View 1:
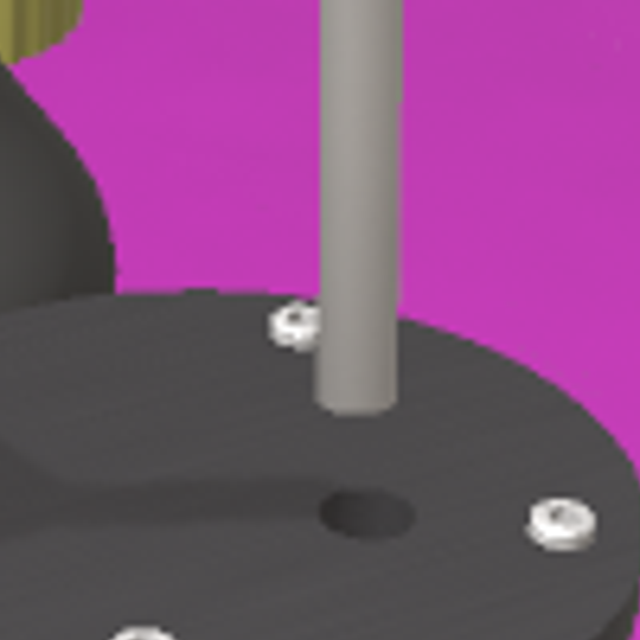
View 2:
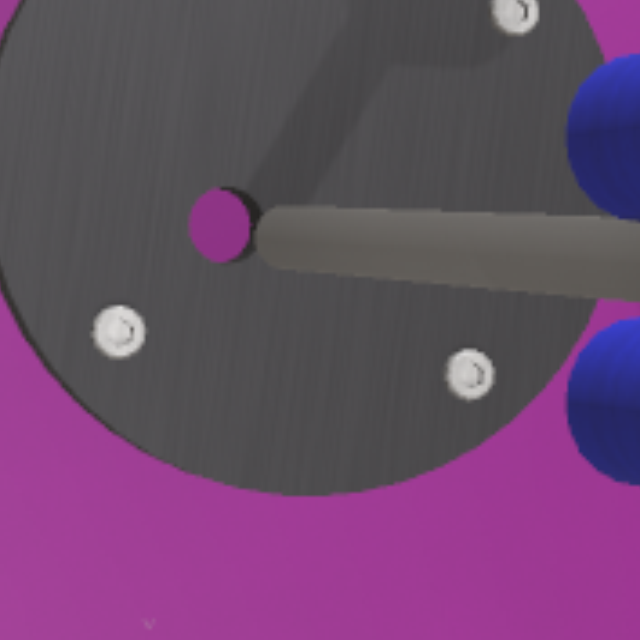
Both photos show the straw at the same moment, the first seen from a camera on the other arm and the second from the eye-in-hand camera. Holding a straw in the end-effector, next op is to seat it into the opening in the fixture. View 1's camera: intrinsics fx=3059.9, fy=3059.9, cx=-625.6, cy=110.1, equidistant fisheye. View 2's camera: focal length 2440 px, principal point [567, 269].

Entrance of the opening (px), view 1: [367, 514]
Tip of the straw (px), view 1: [356, 398]
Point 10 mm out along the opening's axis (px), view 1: [377, 412]
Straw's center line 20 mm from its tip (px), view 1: [360, 176]
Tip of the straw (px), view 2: [284, 237]
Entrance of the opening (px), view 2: [227, 225]
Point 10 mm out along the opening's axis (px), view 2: [249, 223]
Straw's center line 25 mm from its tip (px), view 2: [380, 243]
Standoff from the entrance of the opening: 9.0 mm
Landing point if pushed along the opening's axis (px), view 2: [263, 238]
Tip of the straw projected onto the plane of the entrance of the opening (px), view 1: [347, 488]
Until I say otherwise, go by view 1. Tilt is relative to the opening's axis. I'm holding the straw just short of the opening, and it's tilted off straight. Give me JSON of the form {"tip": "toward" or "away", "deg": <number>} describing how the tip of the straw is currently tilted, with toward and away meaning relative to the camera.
{"tip": "toward", "deg": 6}
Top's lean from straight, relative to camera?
6° away from the camera.
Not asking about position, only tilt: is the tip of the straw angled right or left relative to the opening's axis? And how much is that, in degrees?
4 degrees right
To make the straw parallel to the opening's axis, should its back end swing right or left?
Right
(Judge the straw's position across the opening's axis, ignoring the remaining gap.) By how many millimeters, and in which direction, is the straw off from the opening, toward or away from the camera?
3.9 mm away from the camera
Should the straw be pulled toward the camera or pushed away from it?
pulled
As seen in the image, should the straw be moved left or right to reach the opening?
Right
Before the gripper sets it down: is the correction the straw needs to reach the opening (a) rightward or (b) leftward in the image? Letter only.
a
